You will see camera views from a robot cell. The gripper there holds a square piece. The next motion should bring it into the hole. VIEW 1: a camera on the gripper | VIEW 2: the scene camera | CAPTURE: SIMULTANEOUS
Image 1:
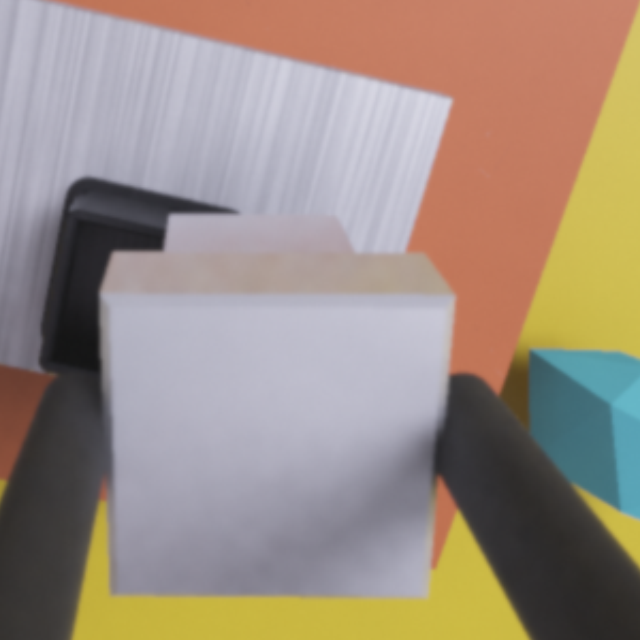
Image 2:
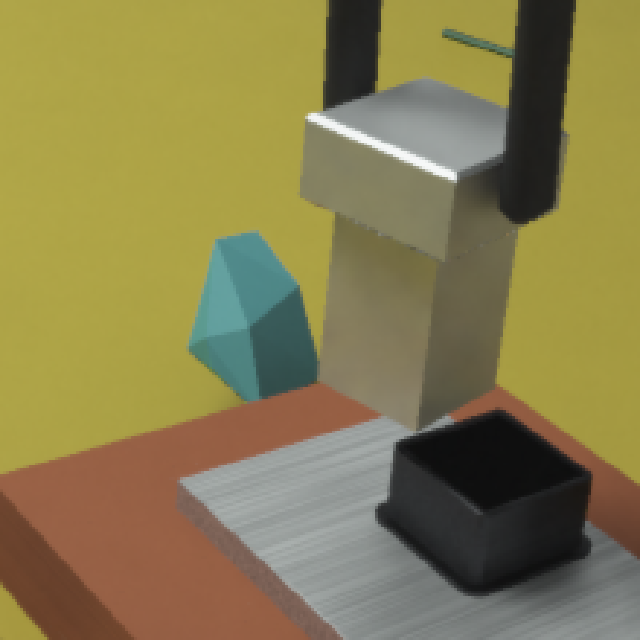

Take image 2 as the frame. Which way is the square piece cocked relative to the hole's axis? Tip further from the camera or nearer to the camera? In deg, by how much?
0.0°
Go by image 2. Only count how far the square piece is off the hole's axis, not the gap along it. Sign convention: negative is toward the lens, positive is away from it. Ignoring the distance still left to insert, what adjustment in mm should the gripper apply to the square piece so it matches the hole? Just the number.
-4.9
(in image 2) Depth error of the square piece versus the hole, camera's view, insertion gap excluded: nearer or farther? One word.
farther
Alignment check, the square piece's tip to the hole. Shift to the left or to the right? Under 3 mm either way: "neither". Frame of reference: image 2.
Right
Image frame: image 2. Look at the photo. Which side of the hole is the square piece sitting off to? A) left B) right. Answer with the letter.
A
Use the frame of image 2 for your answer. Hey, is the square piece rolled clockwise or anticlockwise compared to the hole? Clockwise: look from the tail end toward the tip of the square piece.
Anticlockwise
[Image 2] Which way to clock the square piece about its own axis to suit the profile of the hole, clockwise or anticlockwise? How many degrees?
Clockwise, 12.9°
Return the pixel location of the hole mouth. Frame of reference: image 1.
(137, 310)
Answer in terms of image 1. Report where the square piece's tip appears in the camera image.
(251, 294)
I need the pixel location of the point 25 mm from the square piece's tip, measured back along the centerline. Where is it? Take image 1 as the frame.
(259, 352)
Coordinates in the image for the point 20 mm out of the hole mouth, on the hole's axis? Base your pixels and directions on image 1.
(128, 354)
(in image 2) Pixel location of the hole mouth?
(493, 458)
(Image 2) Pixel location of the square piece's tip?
(406, 384)
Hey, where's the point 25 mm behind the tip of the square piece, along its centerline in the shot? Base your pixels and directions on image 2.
(421, 270)
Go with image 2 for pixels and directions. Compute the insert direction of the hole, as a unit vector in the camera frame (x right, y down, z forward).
[-0.10, 0.92, 0.39]
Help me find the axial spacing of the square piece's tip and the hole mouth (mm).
10.7 mm
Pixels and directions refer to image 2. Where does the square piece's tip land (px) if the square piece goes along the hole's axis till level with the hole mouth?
(400, 431)
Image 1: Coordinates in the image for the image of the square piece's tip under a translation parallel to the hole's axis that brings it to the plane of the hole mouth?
(248, 274)
